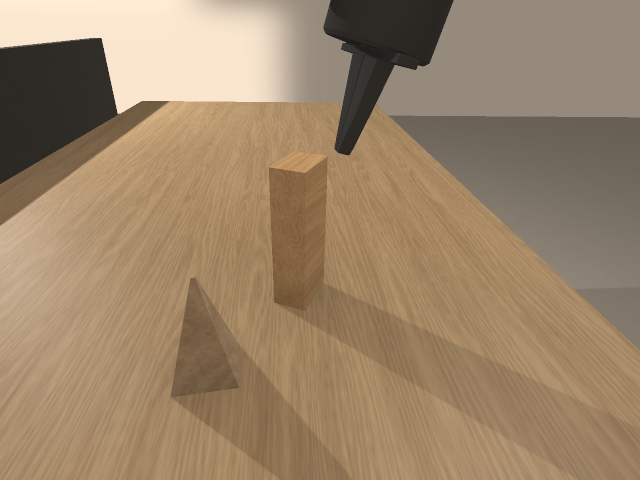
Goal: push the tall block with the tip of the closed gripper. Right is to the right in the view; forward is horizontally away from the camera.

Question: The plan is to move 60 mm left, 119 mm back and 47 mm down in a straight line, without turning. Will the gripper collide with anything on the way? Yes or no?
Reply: Yes
